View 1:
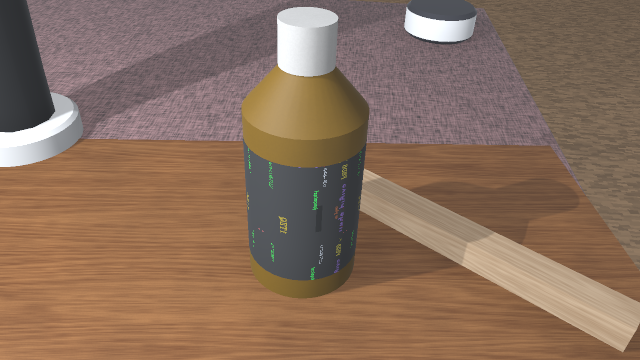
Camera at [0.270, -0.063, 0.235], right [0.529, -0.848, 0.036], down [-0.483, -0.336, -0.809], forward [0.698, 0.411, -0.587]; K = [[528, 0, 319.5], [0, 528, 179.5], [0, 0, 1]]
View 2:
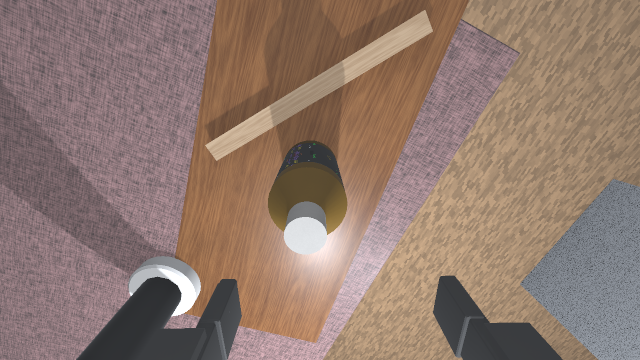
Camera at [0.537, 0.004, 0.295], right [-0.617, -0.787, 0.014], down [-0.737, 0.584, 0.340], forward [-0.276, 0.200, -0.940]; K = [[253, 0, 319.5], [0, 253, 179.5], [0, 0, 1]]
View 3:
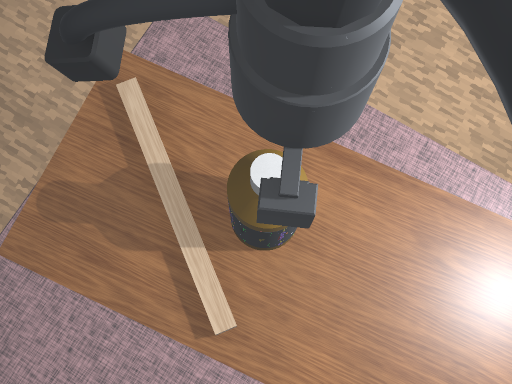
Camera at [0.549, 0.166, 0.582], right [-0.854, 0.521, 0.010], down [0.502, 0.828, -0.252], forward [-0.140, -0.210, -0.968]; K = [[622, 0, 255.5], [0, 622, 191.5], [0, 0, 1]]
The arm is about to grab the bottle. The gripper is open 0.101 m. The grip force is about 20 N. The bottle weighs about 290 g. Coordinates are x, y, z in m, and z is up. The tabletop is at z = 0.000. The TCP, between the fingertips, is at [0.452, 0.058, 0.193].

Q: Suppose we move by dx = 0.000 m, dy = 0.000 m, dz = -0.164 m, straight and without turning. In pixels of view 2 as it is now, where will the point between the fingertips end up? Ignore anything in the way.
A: [326, 183]

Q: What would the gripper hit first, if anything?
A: The bottle
